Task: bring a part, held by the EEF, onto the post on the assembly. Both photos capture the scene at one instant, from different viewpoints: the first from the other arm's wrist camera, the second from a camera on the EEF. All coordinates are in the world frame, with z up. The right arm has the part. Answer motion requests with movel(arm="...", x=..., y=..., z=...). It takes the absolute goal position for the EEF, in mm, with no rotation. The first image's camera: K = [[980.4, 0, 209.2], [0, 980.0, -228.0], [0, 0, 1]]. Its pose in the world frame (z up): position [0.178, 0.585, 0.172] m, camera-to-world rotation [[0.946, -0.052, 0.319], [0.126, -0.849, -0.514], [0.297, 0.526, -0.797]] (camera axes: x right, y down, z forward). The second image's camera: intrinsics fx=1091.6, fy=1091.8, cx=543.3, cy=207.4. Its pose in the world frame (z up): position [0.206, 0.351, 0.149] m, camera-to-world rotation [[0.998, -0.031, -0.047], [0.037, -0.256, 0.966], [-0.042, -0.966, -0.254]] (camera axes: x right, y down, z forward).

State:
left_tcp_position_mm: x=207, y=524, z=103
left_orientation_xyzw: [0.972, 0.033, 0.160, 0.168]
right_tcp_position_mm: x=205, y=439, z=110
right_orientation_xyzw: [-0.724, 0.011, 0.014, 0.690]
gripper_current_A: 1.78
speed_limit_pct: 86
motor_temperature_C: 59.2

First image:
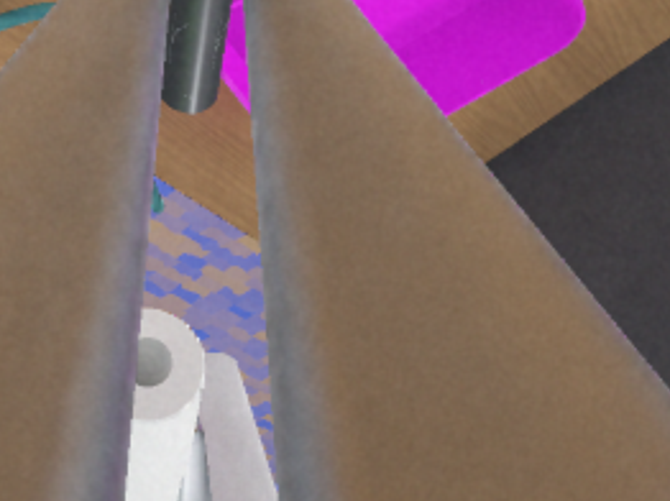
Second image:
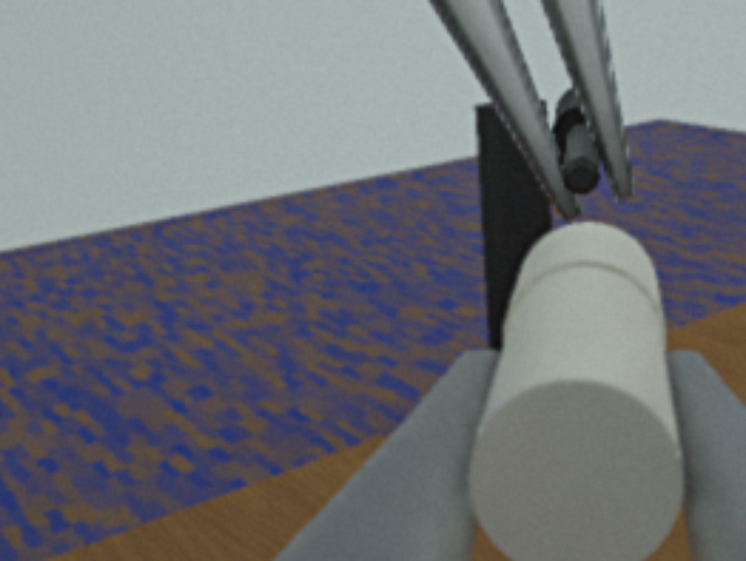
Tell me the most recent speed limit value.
86%
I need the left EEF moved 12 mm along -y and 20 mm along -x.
movel(arm="left", x=187, y=512, z=103)
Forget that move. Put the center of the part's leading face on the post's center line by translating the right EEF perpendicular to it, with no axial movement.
movel(arm="right", x=204, y=439, z=113)
